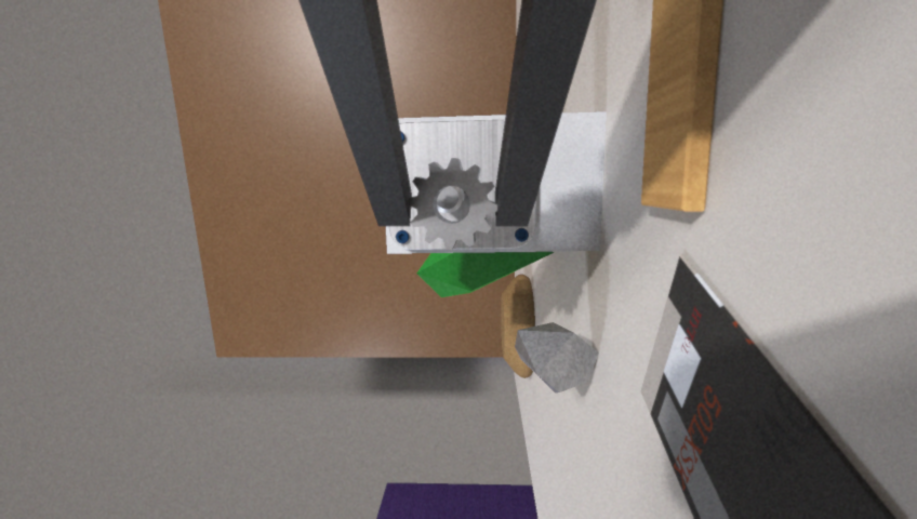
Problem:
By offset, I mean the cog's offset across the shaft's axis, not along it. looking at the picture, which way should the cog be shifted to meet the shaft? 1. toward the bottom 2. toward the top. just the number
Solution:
2
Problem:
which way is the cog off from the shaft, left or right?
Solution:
right
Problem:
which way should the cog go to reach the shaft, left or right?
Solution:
left
